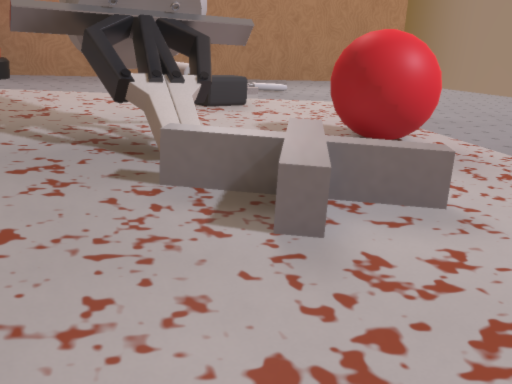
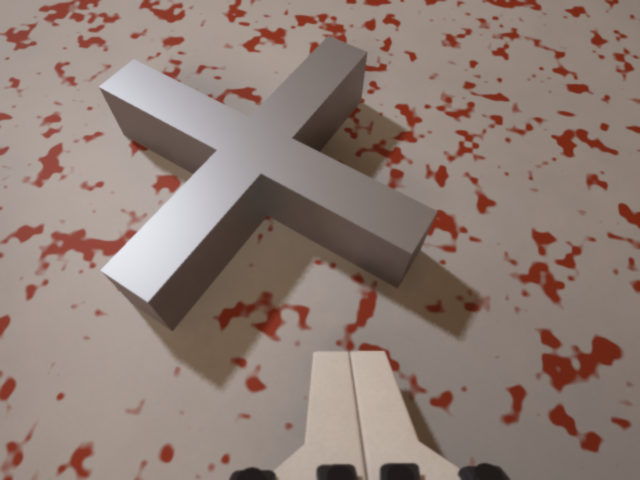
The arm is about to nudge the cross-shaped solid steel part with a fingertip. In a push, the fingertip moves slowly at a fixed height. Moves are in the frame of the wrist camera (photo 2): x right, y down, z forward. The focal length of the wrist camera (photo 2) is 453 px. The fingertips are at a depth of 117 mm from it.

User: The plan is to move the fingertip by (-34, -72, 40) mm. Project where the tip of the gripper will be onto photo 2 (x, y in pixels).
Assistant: (244, 130)

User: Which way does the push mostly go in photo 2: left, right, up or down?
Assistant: up

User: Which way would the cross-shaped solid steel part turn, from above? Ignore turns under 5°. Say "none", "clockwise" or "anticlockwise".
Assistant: none

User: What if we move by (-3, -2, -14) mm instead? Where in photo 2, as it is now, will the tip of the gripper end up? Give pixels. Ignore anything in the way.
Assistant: (338, 377)

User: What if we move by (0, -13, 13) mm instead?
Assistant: (346, 313)
